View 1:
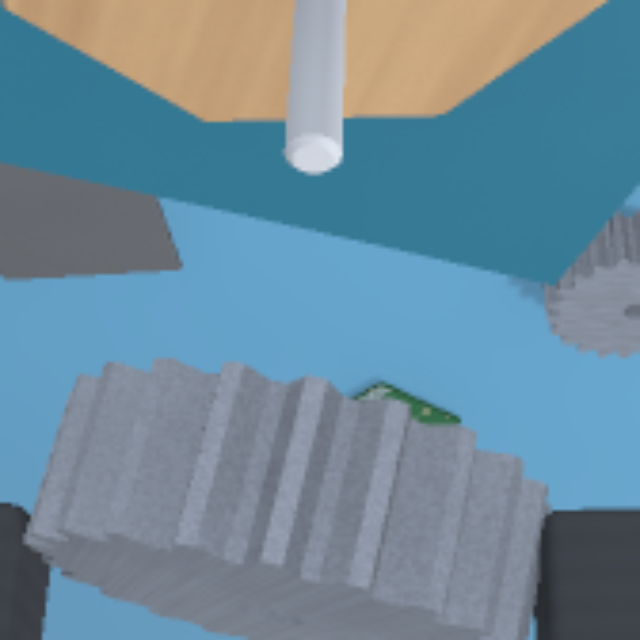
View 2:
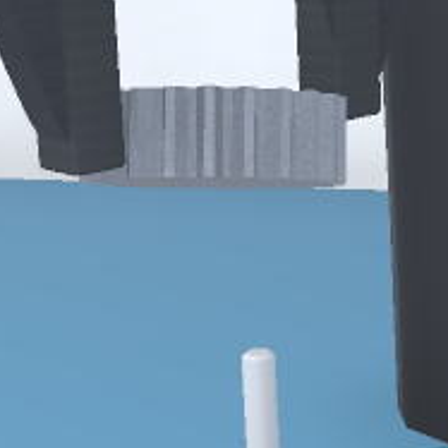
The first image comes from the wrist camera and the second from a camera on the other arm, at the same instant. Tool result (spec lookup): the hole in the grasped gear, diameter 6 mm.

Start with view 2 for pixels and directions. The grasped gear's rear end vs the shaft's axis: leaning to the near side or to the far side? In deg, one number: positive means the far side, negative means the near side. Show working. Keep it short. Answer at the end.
If it were straight, the grasped gear would be seen about 78° from end-on
It's seen about 93° from end-on
Its rear end leans 93 - 78 = 15° to the far side, so its leading end points to the near side
Answer: 15
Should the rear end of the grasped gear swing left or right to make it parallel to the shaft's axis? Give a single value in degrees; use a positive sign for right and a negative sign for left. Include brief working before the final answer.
Leading end at (212,183)
10 mm back along its center line: (212,120)
If it were straight, that would be at (208,121)
The difference has a component of 4.2 px right
At about 6.24 px/mm, that's 4.2 / 6.24 = 0.7 mm
Its rear end leans asin(0.7 / 10) = 4° that way, so its leading end points left
Answer: -4
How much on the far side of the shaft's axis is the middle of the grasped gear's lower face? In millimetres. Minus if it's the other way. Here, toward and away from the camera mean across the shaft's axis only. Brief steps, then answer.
View 2: leading end at (212,183), shaft at (258,351)
View 1: leading end at (307,463), shaft at (312,159)
Let g be the gap along the axis, d the offset away from view 2's camera, and s the offset to the right in view 2
s ≈ -5.8 mm
In view 2 it looks 27.5 mm out along the axis: 0.96 g + 0.29 d = 27.5
In view 1 it looks 0.6 mm across the axis (right is positive): -0.55 d - 0.83 s = 0.6
Solving: g = 26.3 mm, d = 7.7 mm
Answer: 7.7
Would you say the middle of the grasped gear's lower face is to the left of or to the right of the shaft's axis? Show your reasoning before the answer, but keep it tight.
Leading end at (212,183), shaft at (258,351)
Gap along the axis ≈ 26.4 mm
Pushed straight on, it lands at (221,340)
Its miss has a component of 35.9 px left
Scale that way ≈ 6.15 px/mm
Offset = 35.9 / 6.15 = 5.8 mm
Answer: left
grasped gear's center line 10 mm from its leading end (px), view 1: (280,572)
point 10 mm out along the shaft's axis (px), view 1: (309,245)
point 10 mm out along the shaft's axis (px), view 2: (254,292)
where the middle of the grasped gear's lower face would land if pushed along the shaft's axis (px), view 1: (315,224)
